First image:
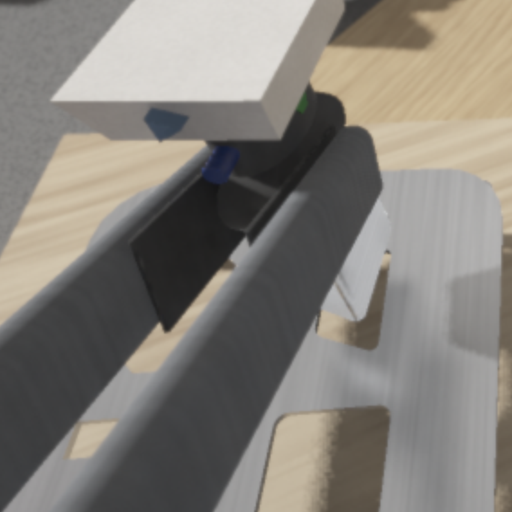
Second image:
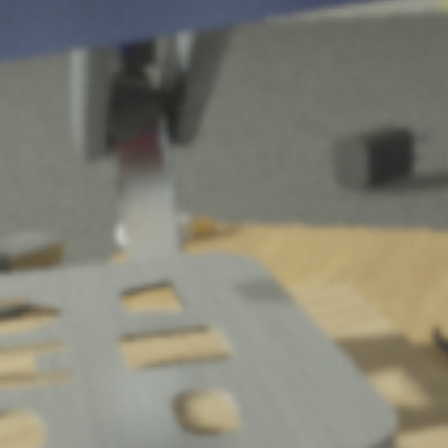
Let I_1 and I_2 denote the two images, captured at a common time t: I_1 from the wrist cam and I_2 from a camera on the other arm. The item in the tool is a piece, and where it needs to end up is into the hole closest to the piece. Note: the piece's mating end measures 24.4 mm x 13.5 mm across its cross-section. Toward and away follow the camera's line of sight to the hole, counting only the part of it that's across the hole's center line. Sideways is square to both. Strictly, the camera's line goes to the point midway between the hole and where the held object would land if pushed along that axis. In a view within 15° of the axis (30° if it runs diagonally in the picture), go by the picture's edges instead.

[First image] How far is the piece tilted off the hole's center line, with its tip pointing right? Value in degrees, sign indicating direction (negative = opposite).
+0.2
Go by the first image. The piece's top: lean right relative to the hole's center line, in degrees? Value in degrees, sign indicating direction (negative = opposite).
-0.2
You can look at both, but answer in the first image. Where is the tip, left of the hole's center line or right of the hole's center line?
Right
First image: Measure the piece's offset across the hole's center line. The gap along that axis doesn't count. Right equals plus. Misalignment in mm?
1.6 mm
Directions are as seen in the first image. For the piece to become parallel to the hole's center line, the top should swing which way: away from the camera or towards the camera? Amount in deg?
Towards, 5.9 deg
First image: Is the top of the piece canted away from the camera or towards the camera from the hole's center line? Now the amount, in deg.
Away, 5.9 deg
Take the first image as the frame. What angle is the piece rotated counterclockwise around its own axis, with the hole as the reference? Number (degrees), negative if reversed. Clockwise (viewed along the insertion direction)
-6.0
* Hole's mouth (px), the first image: (352, 299)
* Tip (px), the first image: (347, 272)
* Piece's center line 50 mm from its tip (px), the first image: (251, 92)
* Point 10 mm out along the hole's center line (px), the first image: (340, 276)
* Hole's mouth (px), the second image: (150, 298)
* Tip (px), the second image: (154, 250)
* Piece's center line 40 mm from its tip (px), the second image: (129, 81)
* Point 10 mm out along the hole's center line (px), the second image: (147, 258)
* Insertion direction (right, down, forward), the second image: [0.09, 0.95, 0.29]
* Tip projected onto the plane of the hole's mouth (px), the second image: (158, 297)
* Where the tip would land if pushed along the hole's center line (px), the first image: (361, 298)
